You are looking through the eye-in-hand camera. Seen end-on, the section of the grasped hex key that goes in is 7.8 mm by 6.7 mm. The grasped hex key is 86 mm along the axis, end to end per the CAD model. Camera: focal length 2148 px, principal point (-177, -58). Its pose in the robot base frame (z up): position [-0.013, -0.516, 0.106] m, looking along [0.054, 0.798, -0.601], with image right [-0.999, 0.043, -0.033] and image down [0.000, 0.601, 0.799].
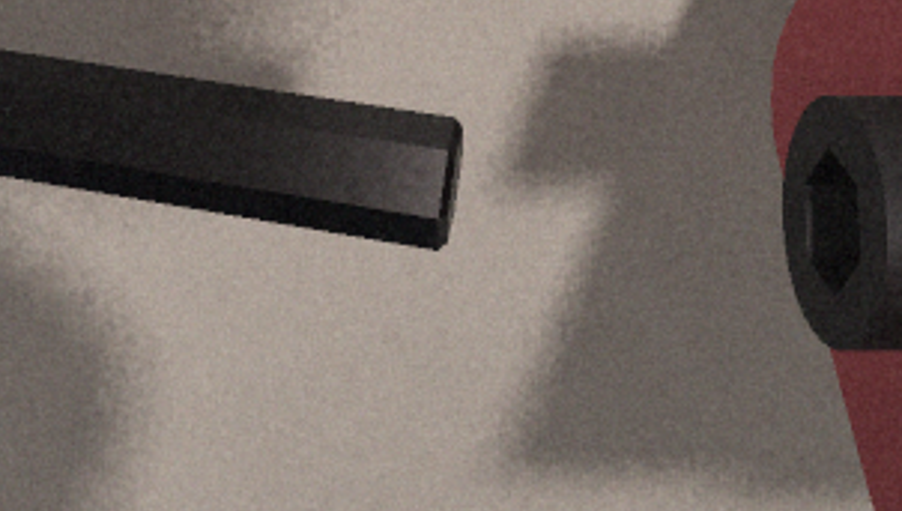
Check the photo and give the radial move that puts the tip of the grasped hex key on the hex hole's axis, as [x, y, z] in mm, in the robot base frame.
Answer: [0.0, -3.4, 4.2]

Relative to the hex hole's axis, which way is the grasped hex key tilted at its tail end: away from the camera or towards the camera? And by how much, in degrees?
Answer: Away, 17°

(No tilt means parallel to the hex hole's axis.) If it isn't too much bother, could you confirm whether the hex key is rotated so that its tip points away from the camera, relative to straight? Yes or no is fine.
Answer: No

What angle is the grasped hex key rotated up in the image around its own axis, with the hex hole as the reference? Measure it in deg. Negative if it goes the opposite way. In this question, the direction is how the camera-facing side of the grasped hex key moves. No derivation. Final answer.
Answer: -3

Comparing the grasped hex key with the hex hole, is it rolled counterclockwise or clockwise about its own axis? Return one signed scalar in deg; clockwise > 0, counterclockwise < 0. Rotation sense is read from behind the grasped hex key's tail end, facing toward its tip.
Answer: 3

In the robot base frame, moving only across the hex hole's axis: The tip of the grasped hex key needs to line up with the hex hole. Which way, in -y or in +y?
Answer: -y

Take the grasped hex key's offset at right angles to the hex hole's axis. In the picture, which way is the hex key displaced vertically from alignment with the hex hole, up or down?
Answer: Up

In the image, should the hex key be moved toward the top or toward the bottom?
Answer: Bottom

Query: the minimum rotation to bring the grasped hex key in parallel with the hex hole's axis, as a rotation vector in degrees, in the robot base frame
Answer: [0, -16, -9]

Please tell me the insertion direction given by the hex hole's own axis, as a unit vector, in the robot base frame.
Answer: [-1.00, 0.00, 0.00]

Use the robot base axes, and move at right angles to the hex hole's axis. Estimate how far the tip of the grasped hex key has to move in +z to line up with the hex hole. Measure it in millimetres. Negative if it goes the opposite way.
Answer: 4.2

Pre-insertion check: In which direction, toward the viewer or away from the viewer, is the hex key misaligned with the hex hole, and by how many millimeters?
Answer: Away from the viewer, 5.0 mm
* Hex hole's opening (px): (831, 222)
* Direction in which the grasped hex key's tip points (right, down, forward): [0.93, 0.13, -0.35]
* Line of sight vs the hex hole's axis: 68°
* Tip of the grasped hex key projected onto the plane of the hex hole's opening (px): (793, 187)
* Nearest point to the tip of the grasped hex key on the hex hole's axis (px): (478, 219)
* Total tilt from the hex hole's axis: 19°
